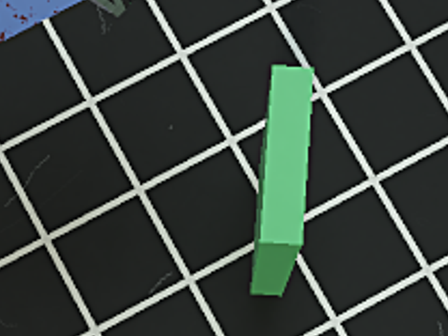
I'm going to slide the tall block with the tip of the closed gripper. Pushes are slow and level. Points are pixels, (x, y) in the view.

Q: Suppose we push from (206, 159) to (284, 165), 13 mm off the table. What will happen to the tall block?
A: It slides, and turns clockwise by about 25° (seen from above).

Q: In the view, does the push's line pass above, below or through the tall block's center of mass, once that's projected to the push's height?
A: Above it

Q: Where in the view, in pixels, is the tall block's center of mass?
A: (277, 196)

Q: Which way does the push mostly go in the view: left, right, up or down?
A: right
